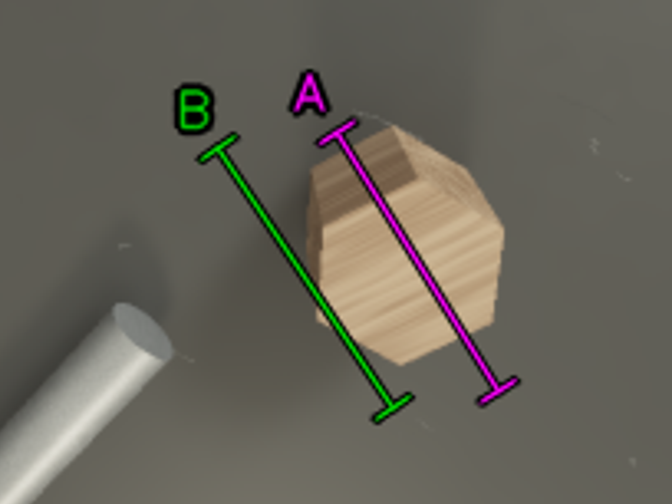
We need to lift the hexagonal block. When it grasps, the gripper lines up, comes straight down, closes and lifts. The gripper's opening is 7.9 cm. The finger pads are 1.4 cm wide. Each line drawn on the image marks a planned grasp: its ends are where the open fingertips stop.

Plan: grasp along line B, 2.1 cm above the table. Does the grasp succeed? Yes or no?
No
